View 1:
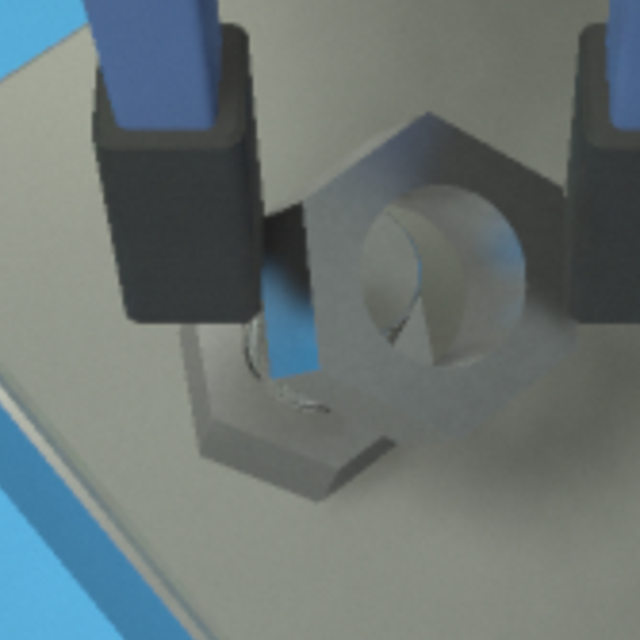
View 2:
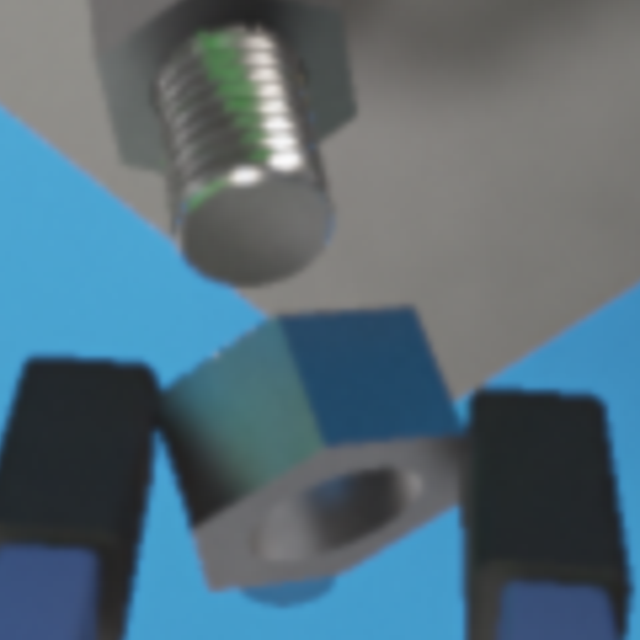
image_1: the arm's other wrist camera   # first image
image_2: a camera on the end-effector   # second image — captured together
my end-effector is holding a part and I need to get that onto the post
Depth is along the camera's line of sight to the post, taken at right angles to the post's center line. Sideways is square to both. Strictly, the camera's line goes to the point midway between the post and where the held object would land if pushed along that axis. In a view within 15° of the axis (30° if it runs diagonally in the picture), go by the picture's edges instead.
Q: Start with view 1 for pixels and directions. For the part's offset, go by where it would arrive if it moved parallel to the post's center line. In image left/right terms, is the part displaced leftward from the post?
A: No
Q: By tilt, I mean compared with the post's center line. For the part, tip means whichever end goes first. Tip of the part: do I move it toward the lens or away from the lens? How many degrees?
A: Toward the lens, 9°
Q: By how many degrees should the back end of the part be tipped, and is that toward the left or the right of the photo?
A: 16°, toward the left.
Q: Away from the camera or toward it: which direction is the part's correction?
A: Away from the camera.
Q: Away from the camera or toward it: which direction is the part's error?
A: Toward the camera.
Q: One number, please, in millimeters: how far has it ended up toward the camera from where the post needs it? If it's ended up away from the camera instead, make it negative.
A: +5 mm
